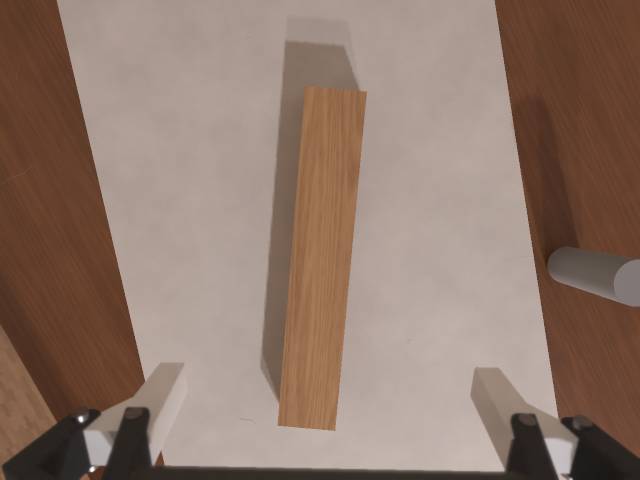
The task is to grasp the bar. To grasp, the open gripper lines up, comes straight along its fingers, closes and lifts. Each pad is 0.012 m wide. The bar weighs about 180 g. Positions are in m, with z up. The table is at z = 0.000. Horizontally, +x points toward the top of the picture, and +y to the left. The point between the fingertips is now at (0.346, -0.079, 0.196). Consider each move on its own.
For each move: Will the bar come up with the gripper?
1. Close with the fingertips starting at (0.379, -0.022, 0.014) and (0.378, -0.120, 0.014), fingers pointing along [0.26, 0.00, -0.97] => Yes
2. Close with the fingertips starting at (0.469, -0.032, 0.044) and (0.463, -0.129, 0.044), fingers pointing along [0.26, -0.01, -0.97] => No
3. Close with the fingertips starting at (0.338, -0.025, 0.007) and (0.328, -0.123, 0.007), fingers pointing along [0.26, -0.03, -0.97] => Yes
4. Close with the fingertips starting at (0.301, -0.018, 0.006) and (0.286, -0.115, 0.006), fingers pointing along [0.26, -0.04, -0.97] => Yes
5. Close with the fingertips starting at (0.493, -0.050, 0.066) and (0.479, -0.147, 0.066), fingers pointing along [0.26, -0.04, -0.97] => No
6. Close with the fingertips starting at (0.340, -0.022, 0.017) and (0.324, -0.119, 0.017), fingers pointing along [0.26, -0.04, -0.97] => Yes
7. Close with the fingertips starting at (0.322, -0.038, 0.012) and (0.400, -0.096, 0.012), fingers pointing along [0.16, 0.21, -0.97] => No
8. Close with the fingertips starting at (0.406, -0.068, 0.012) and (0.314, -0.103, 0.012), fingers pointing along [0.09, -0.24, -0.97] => No
